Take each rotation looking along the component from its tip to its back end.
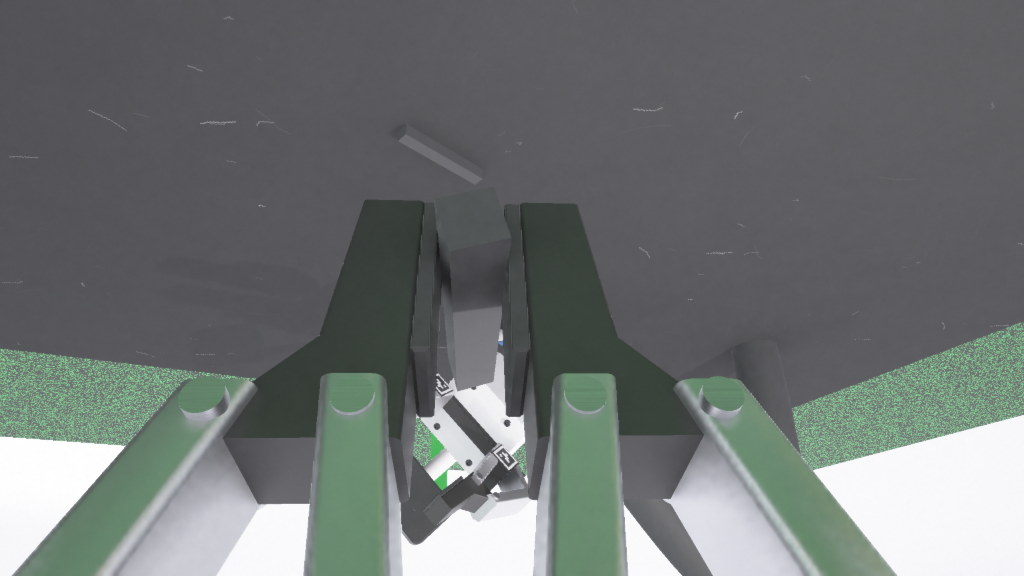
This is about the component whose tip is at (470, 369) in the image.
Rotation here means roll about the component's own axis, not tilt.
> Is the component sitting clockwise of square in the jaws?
Yes

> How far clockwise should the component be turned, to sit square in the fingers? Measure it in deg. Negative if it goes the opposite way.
-16
